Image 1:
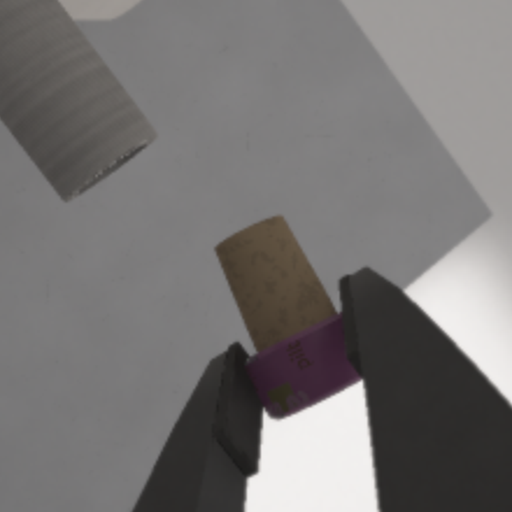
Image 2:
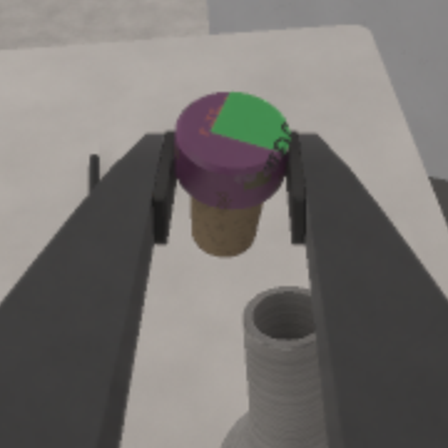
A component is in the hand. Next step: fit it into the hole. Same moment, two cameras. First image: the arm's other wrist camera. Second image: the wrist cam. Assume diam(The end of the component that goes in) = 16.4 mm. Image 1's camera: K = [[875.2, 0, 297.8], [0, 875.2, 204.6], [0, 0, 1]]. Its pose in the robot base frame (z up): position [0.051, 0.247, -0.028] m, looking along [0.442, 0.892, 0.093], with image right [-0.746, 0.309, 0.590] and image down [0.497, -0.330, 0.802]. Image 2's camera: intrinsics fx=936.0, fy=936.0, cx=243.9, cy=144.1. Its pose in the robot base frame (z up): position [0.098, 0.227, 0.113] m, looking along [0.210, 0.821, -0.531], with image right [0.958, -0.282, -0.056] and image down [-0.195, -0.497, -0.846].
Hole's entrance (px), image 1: [112, 169]
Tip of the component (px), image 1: [248, 232]
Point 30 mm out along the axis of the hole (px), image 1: [208, 295]
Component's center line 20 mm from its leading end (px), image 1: [295, 328]
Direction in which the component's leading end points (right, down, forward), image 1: [-0.44, -0.89, 0.14]
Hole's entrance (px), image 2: [287, 315]
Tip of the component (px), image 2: [223, 231]
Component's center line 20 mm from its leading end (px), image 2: [229, 172]
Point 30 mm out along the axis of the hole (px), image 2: [283, 212]
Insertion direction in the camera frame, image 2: [0.06, 0.85, 0.53]
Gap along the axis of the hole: 25 mm
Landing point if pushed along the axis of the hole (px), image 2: [230, 314]
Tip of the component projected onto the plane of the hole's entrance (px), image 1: [169, 126]
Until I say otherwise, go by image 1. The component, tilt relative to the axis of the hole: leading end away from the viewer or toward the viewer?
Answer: Away
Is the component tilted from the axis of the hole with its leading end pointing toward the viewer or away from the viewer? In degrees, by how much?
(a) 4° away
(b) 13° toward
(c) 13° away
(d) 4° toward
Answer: c
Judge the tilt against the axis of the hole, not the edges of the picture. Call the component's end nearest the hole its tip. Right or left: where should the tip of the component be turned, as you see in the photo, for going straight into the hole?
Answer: left
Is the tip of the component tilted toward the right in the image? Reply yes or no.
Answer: yes
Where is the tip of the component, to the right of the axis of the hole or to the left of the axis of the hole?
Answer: Right
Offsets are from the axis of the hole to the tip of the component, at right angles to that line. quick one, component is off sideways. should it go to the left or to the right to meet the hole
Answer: to the left
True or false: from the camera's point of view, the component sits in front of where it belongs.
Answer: True
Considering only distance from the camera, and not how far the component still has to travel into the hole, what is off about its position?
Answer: It is too close to the camera
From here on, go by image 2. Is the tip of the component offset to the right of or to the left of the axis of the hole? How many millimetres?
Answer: 13 mm left
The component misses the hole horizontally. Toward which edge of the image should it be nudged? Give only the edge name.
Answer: right
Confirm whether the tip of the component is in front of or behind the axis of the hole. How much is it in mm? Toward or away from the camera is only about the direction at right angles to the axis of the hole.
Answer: 1 mm behind
